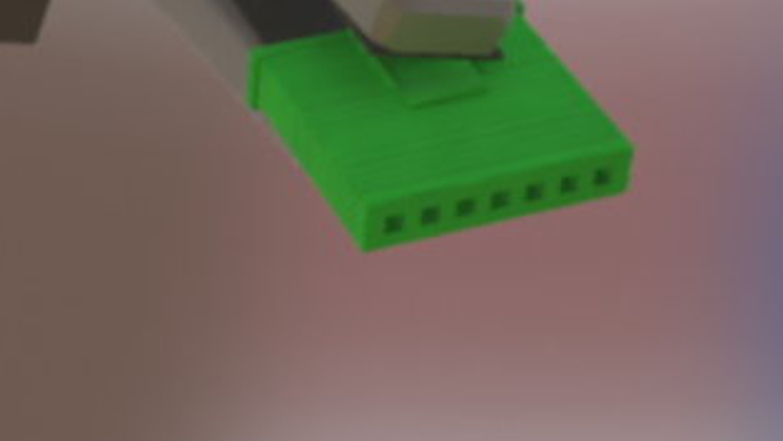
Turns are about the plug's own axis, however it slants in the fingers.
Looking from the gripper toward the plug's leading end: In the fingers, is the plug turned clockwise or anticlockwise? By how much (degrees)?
15° clockwise

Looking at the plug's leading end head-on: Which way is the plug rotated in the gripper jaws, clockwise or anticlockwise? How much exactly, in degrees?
15° anticlockwise

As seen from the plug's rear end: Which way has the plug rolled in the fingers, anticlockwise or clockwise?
clockwise
